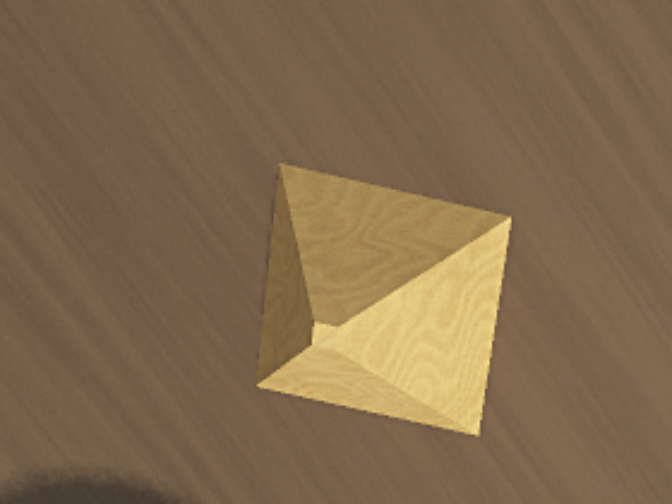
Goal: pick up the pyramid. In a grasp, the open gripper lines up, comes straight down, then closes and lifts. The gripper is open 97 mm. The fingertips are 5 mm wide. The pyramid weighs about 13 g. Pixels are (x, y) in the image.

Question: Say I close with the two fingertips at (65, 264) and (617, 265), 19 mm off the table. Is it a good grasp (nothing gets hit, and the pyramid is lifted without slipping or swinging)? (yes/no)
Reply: no
